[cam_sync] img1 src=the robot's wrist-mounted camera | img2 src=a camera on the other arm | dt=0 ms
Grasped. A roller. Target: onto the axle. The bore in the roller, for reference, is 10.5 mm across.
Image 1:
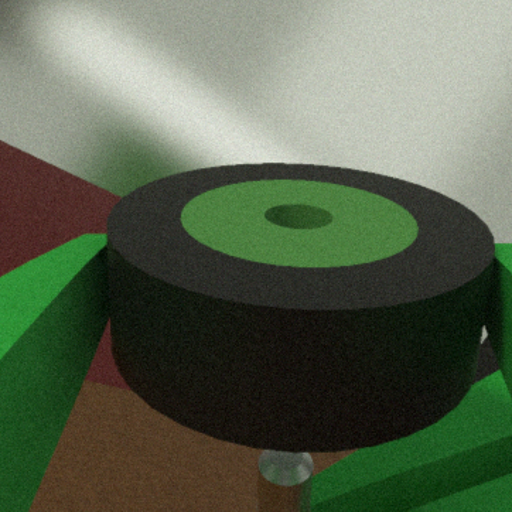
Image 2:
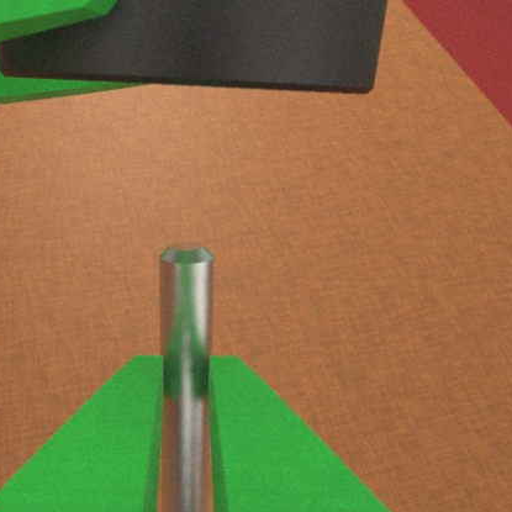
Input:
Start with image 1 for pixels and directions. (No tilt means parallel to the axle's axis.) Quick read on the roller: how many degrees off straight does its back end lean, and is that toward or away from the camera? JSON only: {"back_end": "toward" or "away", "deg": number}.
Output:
{"back_end": "away", "deg": 3}
